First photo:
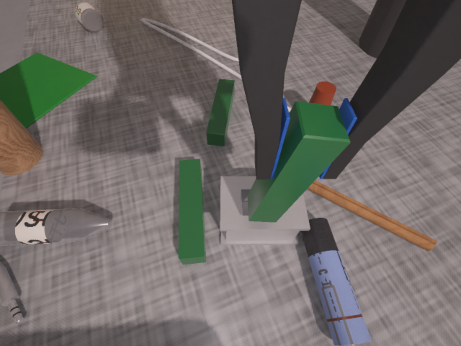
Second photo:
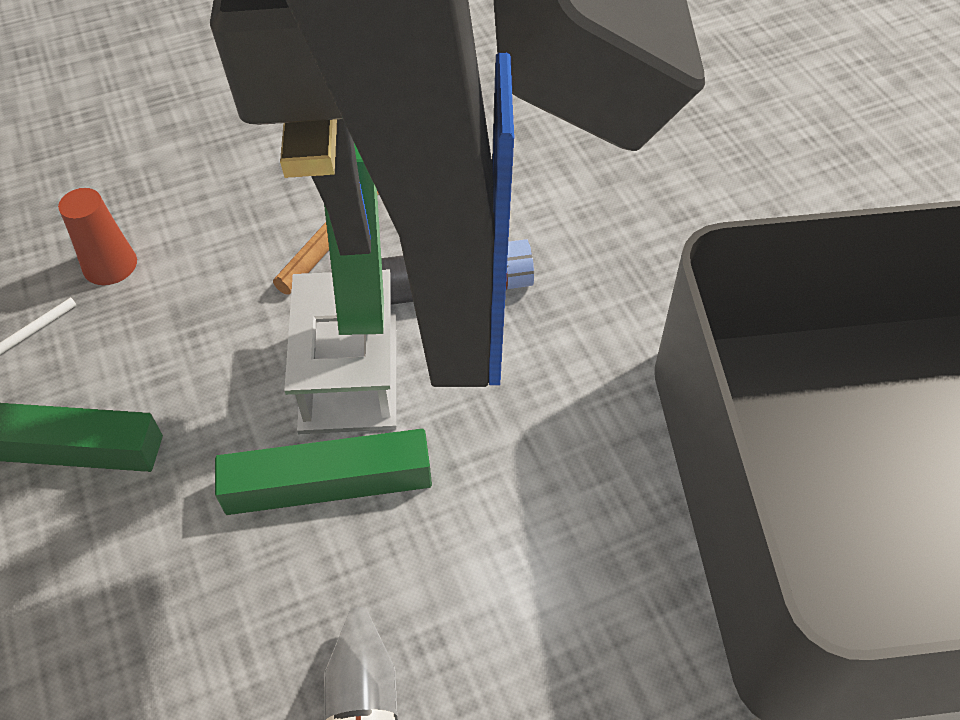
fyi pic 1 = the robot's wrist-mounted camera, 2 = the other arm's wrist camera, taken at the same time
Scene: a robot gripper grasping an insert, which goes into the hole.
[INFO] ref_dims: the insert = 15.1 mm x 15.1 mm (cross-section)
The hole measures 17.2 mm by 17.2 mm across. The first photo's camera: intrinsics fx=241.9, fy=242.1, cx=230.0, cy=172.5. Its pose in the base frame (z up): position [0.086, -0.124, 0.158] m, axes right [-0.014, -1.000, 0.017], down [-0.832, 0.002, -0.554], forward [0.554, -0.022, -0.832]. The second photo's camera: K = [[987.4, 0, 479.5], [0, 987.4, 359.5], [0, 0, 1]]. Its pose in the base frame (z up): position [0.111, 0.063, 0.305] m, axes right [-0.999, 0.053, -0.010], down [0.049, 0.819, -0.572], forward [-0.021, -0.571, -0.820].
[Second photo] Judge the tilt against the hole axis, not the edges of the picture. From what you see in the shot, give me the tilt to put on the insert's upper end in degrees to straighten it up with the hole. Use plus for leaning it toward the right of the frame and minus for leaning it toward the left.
-4°
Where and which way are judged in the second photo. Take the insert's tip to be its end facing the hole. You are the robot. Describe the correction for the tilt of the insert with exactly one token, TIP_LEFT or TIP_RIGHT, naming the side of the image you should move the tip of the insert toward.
TIP_RIGHT
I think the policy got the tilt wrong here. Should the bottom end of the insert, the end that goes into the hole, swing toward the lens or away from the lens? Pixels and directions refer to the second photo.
away
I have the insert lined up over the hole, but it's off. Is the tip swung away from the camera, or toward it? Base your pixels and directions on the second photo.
Toward the camera.
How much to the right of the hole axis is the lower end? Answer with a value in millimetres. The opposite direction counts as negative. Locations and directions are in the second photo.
9
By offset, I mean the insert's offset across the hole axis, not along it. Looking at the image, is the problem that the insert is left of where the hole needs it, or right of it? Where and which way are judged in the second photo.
It's right of it.
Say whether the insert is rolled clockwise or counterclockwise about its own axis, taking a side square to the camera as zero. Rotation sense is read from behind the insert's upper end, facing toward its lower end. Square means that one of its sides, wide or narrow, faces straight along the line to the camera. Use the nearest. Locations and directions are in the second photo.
Clockwise
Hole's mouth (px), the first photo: (256, 201)
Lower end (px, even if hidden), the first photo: (261, 209)
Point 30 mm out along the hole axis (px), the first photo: (262, 173)
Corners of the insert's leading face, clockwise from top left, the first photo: (248, 197), (271, 198), (274, 221), (249, 220)
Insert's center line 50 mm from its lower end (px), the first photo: (296, 158)
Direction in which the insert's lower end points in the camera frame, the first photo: [-0.16, 0.51, 0.84]
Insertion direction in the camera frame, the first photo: [-0.02, 0.55, 0.83]
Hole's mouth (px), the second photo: (339, 336)
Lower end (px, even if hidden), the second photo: (362, 320)
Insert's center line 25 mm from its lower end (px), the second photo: (357, 265)
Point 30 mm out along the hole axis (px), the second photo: (327, 281)
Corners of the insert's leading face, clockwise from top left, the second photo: (342, 306), (382, 305), (381, 334), (340, 334)
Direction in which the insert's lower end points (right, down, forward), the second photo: [-0.02, 0.68, 0.73]
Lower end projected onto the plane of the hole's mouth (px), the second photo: (364, 332)
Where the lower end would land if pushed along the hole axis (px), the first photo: (259, 214)
